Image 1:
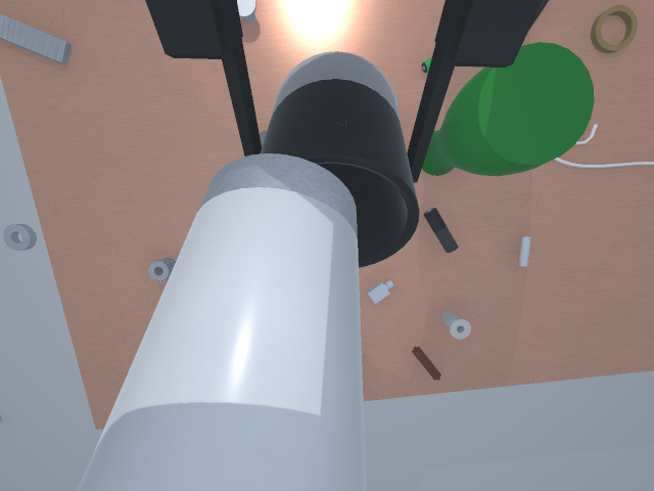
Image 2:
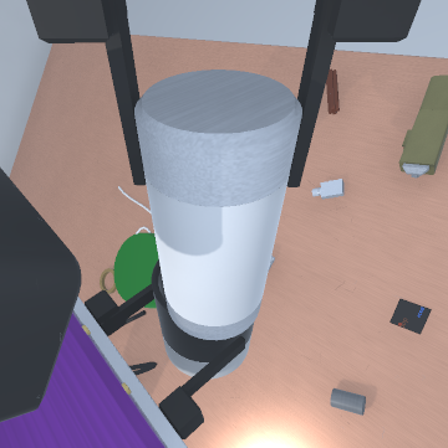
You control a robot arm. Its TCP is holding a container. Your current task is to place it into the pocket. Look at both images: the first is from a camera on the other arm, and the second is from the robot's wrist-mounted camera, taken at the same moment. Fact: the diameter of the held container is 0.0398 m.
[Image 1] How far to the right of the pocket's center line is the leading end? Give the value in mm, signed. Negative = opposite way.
-14
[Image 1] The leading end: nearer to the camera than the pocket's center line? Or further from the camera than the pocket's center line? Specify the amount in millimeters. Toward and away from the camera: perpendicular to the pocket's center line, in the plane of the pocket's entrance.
Nearer, 6 mm
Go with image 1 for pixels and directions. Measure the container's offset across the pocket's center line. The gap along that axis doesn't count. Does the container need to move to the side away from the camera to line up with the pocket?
Yes
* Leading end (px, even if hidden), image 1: (284, 210)
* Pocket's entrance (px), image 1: (331, 228)
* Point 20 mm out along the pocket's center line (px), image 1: (328, 288)
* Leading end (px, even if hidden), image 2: (213, 301)
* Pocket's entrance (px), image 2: (206, 275)
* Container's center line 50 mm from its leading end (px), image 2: (215, 209)
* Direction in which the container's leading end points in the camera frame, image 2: [0.01, 0.65, 0.76]
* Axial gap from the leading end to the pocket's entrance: 0 mm
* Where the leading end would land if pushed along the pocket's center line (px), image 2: (213, 301)
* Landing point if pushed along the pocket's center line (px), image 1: (284, 209)
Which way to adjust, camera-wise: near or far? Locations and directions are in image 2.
Far.
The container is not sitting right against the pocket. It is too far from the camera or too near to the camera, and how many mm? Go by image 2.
Too near to the camera, by 15 mm.
